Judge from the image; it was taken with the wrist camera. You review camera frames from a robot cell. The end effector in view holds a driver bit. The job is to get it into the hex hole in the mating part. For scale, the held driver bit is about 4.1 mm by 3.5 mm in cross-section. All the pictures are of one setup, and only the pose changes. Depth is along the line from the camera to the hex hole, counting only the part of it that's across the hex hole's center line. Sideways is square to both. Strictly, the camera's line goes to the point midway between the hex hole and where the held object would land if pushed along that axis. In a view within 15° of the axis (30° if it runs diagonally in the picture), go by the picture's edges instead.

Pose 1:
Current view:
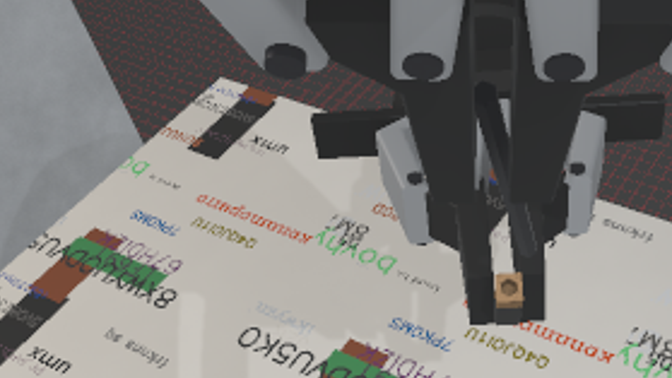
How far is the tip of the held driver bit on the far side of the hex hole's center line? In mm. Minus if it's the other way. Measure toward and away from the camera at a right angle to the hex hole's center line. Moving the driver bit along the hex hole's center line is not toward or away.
0.6
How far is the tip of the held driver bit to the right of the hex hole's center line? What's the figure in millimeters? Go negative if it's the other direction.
3.4
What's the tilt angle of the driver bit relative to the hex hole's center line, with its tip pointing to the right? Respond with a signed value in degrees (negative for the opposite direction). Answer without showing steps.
8
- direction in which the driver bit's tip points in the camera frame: [0.15, 0.21, 0.97]
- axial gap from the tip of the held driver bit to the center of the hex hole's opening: 26.7 mm

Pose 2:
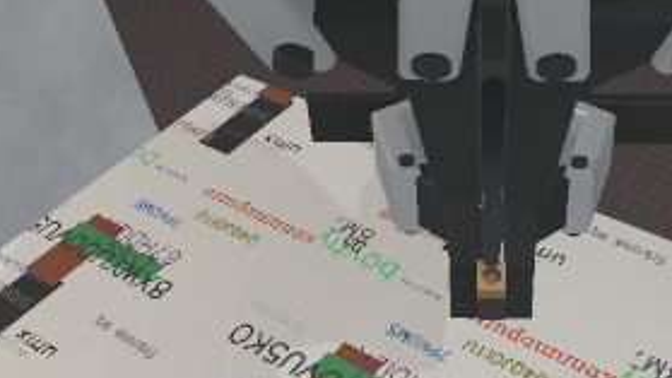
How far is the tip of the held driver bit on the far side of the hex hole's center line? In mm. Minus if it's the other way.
0.0
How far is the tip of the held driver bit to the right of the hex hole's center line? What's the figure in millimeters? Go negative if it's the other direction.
0.0
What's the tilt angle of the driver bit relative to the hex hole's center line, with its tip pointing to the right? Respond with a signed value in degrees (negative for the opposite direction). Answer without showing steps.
0
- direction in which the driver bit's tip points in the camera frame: [0.01, 0.25, 0.97]
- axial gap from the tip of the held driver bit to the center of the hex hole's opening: 9.6 mm

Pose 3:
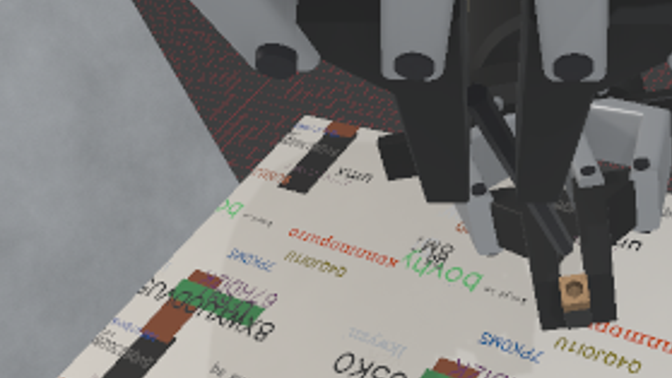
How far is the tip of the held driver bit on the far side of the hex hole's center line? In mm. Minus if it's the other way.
1.1
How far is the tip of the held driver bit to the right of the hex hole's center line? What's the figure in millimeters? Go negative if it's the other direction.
-0.7
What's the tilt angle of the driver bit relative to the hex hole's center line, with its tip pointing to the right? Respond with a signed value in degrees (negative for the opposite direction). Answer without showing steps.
8
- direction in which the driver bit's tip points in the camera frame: [0.28, 0.21, 0.94]
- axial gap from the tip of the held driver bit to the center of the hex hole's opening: 25.4 mm

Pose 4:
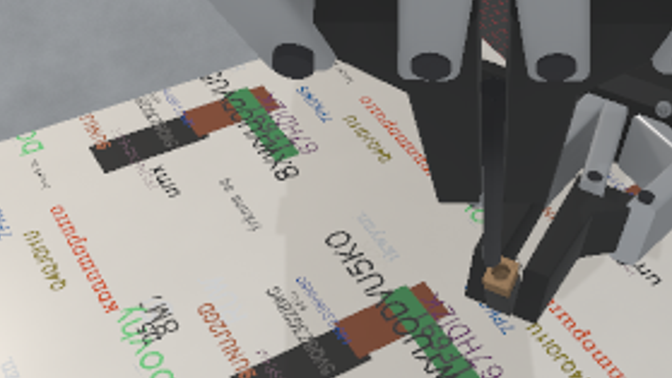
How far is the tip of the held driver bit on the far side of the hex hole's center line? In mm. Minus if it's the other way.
-2.9
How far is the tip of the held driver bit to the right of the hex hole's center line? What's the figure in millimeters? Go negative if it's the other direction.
-1.7
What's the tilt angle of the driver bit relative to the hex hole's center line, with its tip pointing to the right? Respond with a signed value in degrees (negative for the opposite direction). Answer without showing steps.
-3
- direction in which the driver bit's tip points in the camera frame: [0.01, 0.25, 0.97]
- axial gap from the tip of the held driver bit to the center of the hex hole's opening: 17.2 mm

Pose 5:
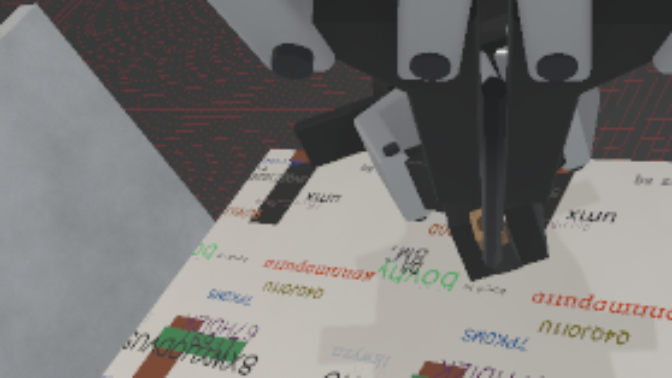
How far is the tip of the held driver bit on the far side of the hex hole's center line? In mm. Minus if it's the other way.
-9.8
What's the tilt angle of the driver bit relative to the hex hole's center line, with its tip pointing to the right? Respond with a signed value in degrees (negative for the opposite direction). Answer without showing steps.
-11
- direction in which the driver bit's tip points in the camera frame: [0.01, 0.25, 0.97]
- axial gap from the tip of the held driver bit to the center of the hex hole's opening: 3.2 mm

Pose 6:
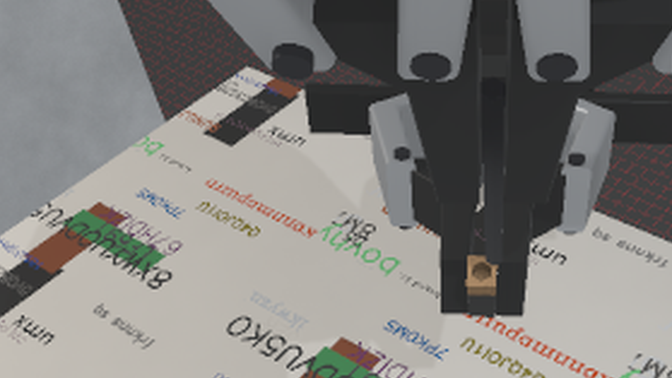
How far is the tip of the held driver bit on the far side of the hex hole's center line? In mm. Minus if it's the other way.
0.5
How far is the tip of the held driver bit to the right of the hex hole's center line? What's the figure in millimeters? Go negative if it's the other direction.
2.6
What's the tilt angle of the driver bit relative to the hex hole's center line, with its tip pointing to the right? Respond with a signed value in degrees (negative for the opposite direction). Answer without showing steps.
0
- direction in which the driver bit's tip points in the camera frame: [0.02, 0.24, 0.97]
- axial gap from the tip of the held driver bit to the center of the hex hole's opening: 7.0 mm

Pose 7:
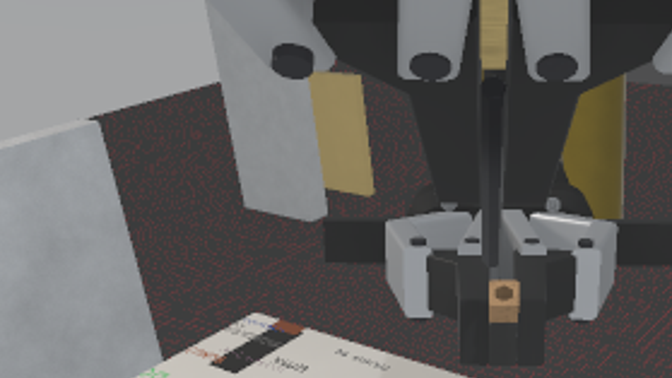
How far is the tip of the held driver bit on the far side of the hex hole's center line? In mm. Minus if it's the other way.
1.2
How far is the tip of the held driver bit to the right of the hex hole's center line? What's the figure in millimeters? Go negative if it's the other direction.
-2.9
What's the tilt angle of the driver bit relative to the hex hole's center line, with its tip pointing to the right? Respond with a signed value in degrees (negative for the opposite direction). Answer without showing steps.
0
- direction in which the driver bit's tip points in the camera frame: [0.01, 0.25, 0.97]
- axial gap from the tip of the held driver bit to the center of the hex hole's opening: 9.5 mm

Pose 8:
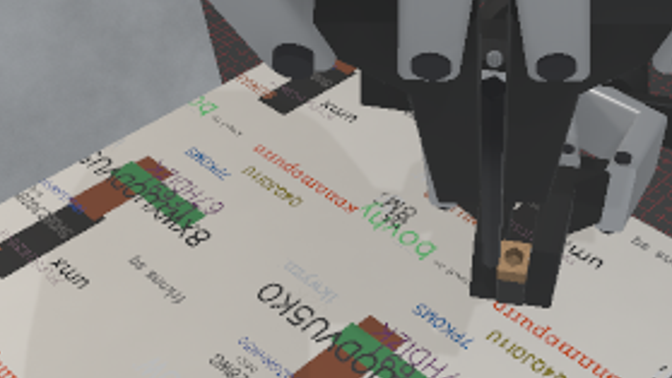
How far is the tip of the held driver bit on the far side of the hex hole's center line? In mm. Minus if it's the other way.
-2.8
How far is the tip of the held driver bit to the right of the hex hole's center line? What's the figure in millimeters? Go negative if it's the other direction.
-4.8
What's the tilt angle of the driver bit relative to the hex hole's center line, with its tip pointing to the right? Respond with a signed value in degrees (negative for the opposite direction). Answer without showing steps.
0
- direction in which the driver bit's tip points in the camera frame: [0.01, 0.25, 0.97]
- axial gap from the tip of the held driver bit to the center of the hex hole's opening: 4.9 mm
